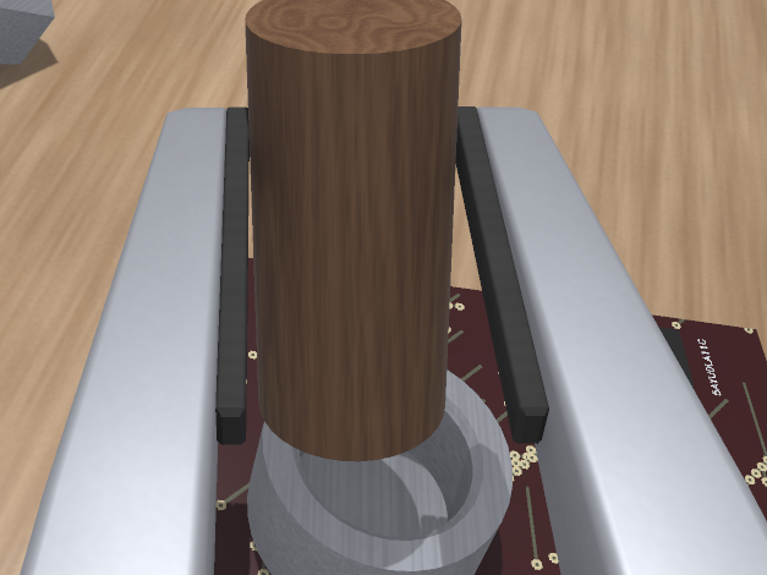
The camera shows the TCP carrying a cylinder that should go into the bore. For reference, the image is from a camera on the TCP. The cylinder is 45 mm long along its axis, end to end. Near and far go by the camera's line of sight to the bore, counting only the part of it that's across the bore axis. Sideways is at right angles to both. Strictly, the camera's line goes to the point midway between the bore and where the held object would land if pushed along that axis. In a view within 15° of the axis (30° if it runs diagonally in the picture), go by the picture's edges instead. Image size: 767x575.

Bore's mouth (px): x=387, y=449
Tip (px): x=351, y=398
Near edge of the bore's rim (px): x=363, y=524
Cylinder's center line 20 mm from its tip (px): x=351, y=243
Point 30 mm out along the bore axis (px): x=446, y=290
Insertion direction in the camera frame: [-0.14, 0.75, 0.64]
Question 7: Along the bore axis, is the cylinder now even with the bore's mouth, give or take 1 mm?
No
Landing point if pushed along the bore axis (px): x=330, y=463
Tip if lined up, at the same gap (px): x=411, y=383
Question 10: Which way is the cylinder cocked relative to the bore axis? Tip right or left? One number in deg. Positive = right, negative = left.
14
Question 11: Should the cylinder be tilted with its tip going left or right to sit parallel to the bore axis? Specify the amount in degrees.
Left, 14 degrees
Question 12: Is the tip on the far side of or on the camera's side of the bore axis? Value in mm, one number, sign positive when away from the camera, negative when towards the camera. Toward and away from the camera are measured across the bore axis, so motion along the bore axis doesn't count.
-5
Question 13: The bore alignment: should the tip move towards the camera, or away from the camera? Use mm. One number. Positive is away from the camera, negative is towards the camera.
5
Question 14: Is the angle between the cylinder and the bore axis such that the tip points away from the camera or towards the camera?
Towards
